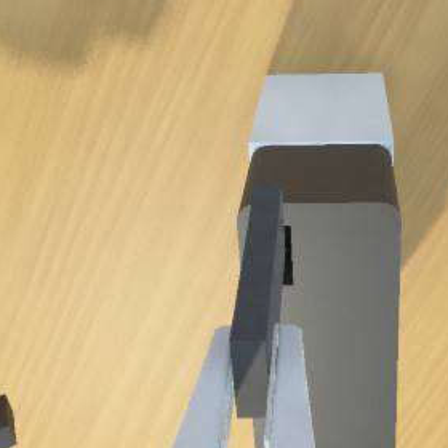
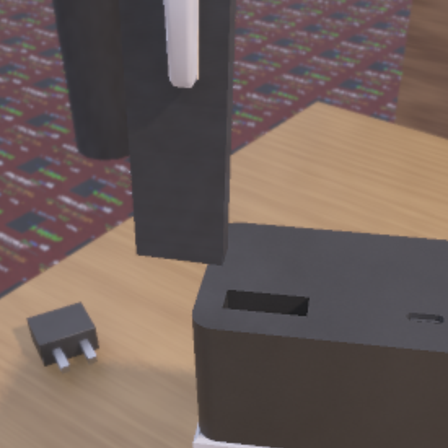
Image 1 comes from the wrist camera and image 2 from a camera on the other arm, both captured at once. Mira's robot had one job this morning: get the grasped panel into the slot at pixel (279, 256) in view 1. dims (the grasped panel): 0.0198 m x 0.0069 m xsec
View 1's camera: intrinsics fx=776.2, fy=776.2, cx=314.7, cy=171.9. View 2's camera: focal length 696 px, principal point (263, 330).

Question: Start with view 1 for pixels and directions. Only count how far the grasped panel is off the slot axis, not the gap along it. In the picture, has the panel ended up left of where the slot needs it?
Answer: Yes
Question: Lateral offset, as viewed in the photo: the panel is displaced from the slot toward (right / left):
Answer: Left
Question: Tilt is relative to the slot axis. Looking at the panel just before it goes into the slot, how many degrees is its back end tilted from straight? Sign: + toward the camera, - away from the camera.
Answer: -2°
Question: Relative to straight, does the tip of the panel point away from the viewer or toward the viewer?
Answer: toward
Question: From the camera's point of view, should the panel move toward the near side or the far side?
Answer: Toward the far side.
